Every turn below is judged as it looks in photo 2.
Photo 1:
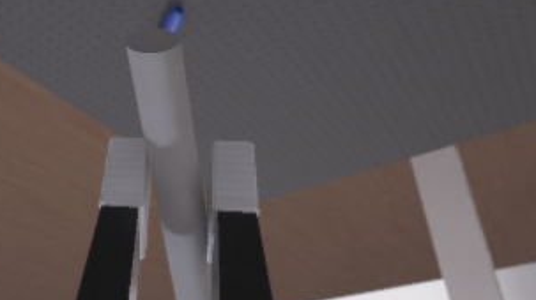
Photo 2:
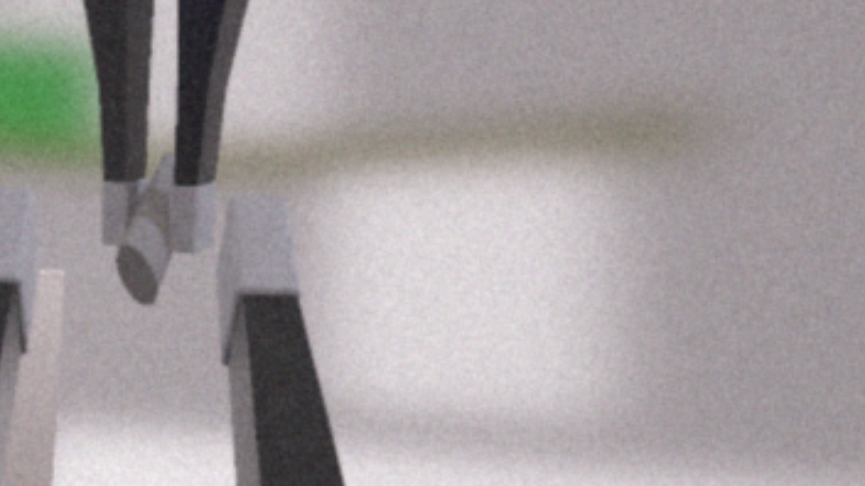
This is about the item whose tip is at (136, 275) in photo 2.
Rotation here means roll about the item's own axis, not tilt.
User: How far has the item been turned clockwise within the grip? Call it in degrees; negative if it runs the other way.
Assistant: -15.4
